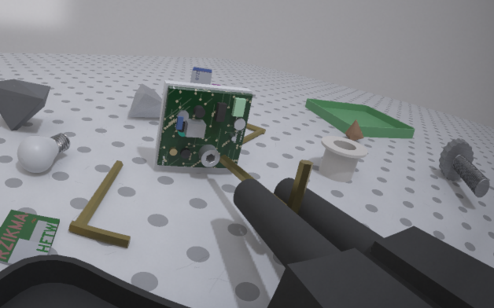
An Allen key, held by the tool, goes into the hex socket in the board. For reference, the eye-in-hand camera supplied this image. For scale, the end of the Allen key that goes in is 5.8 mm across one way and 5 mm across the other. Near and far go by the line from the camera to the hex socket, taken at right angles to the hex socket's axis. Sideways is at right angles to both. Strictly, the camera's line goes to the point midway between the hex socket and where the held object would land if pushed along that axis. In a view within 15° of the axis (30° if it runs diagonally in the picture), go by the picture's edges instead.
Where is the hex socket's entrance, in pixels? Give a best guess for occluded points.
(210, 158)
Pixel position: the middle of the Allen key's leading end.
(223, 158)
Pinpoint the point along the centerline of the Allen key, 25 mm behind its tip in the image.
(243, 175)
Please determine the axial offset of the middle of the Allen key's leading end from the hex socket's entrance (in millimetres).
3 mm
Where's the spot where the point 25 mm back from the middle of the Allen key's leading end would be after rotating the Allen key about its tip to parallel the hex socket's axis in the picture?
(236, 180)
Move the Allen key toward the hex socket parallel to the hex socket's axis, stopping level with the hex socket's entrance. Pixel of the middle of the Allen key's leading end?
(221, 156)
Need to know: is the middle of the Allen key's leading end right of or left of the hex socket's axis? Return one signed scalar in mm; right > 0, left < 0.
6
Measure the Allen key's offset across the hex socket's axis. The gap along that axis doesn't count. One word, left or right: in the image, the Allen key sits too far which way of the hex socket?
right
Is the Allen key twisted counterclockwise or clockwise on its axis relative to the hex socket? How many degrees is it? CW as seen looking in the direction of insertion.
Unclear from this view: probably between 23° clockwise and 6° counterclockwise. A closer look or another angle would help.
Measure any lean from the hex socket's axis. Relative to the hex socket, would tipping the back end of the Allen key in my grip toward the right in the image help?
No
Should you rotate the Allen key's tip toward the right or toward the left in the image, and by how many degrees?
Toward the right, 9°
